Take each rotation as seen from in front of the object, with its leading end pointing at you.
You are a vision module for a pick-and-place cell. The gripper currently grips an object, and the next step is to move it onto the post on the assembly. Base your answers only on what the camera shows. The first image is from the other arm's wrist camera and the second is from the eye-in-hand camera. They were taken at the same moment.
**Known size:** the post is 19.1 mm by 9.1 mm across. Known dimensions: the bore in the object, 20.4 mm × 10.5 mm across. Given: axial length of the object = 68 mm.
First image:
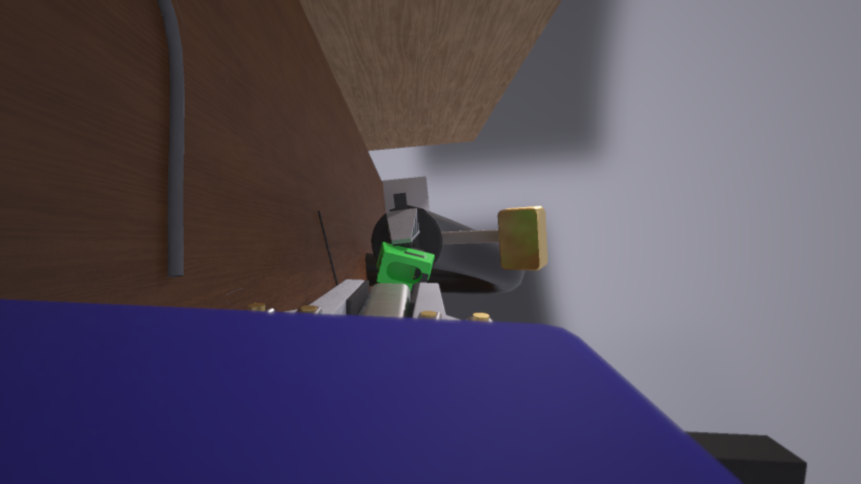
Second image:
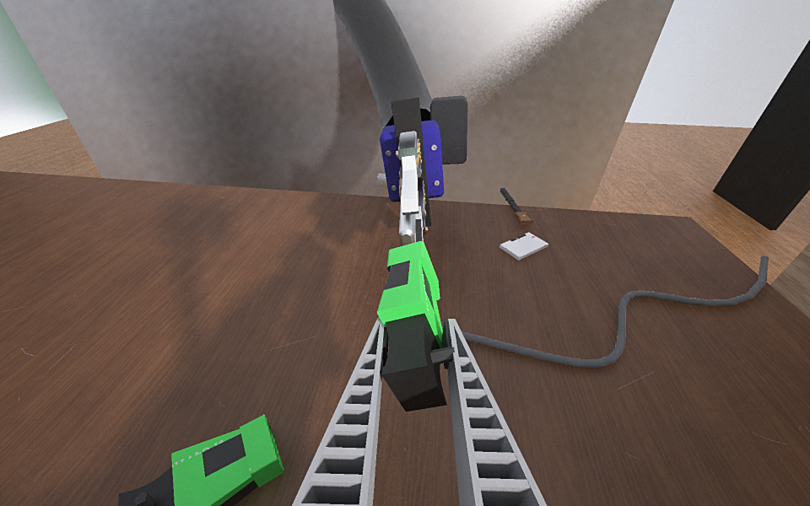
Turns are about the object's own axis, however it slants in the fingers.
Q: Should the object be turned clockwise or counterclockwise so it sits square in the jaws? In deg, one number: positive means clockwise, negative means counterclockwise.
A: -21

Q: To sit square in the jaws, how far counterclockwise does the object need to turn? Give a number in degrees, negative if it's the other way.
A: 21
